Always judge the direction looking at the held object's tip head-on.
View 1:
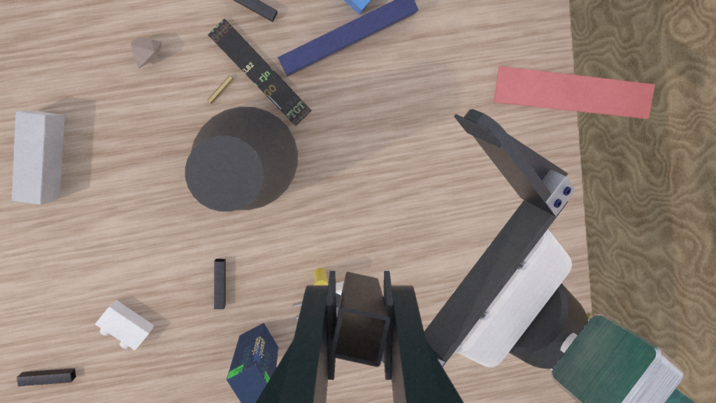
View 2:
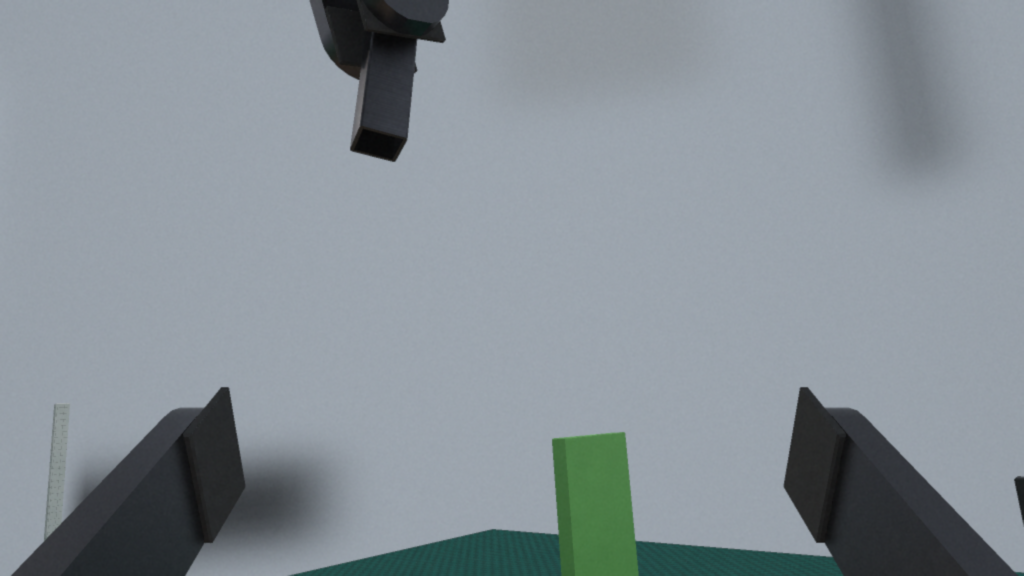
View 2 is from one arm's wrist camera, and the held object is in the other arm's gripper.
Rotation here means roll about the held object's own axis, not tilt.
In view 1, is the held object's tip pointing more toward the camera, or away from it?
Away
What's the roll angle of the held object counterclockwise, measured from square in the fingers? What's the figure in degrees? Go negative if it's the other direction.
12
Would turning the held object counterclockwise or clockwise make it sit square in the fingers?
Clockwise
